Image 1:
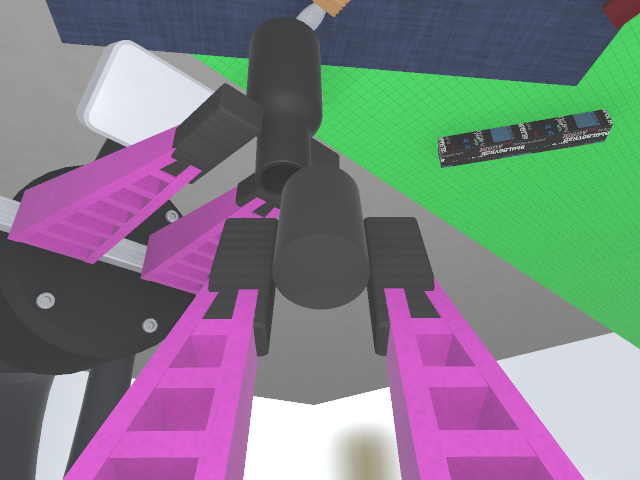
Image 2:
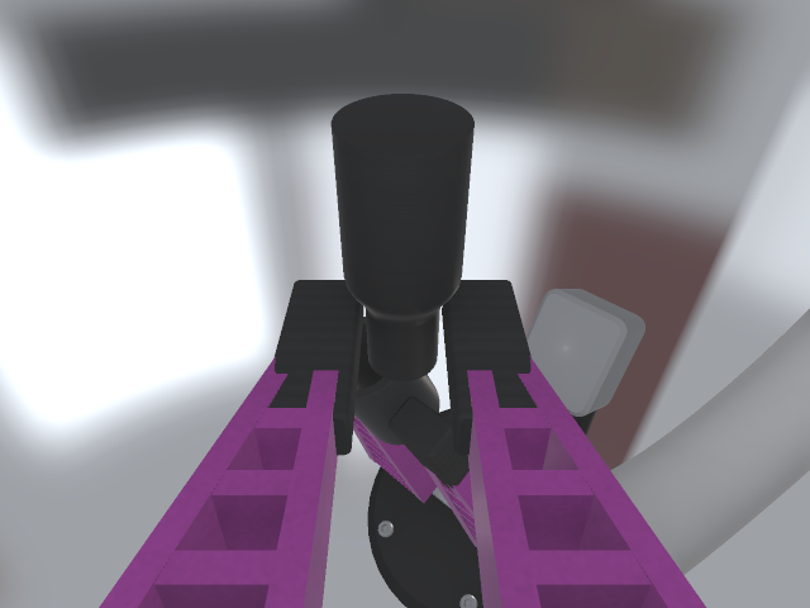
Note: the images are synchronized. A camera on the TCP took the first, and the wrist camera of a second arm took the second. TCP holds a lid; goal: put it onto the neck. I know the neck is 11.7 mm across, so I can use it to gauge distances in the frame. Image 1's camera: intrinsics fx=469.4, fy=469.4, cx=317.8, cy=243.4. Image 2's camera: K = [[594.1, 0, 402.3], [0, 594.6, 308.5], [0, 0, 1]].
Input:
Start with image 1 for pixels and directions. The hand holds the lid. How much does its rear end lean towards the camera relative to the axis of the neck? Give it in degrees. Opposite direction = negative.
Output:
+24

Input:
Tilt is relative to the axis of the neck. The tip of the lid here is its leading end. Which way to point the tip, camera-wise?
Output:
Toward the camera.

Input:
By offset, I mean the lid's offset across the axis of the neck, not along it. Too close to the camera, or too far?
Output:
Too far.

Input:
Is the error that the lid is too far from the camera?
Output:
Yes

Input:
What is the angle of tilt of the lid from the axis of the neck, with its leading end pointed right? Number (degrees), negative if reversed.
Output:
+2

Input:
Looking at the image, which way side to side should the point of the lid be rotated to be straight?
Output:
Left
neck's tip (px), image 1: [283, 179]
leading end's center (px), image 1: [320, 199]
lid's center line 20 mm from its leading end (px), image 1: [321, 257]
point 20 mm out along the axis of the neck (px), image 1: [281, 265]
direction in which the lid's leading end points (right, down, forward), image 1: [0.00, -0.59, 0.81]
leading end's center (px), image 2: [361, 355]
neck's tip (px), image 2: [402, 356]
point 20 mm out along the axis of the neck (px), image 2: [402, 429]
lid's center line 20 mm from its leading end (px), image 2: [395, 399]
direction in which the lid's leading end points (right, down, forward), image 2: [-0.30, -0.51, -0.81]
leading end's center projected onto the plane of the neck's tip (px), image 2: [360, 341]
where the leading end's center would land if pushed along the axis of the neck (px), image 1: [320, 186]

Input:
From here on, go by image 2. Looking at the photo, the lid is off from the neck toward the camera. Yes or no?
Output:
No

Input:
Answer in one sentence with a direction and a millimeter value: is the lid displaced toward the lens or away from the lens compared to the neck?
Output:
It is displaced 3.8 mm away from the lens.
